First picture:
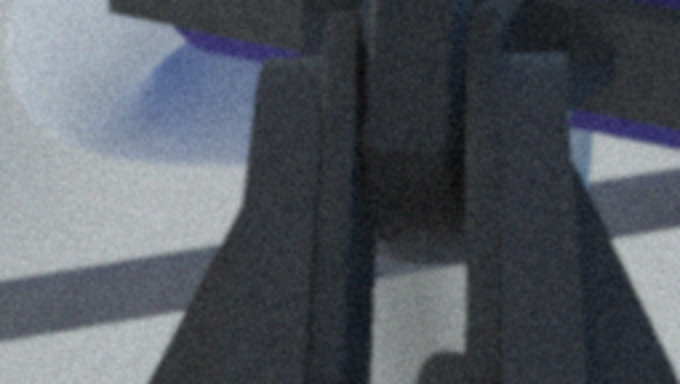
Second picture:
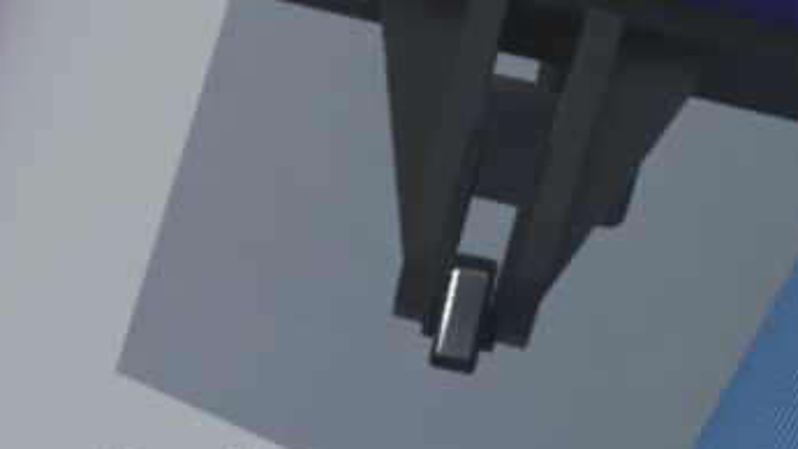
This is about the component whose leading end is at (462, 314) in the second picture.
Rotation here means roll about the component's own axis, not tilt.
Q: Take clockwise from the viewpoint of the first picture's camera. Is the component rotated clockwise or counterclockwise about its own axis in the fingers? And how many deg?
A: Clockwise, 3°
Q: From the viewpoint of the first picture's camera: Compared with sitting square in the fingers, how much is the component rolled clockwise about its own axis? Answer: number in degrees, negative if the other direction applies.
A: 3
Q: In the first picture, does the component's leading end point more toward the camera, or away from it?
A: Away
